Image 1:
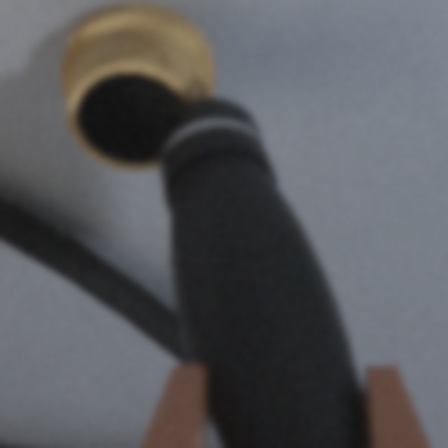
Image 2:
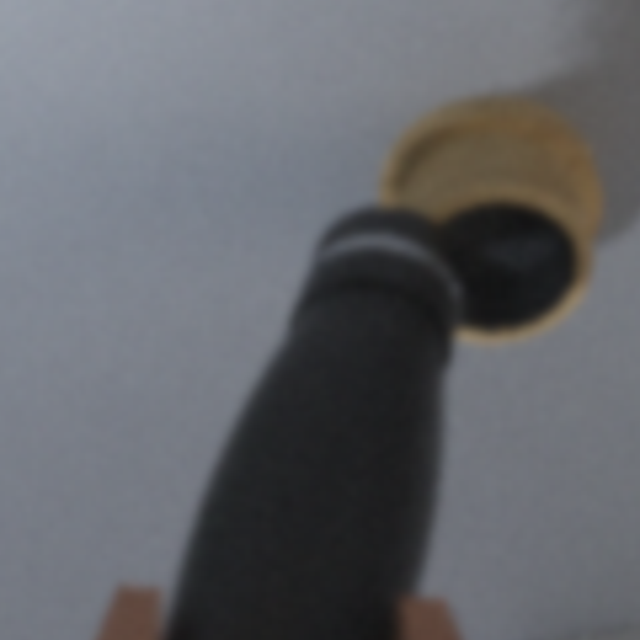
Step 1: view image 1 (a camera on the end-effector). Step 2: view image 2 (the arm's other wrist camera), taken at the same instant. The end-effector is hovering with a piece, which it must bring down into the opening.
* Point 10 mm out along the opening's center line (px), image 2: (503, 335)
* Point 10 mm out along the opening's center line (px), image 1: (127, 163)
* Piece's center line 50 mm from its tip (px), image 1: (295, 433)
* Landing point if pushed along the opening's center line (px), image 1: (206, 127)
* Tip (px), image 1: (206, 139)
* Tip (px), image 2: (391, 266)
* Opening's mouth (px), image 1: (132, 119)
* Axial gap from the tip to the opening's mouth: 2.7 mm
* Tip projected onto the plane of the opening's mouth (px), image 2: (391, 249)
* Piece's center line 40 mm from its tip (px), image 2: (296, 587)
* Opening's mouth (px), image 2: (496, 269)
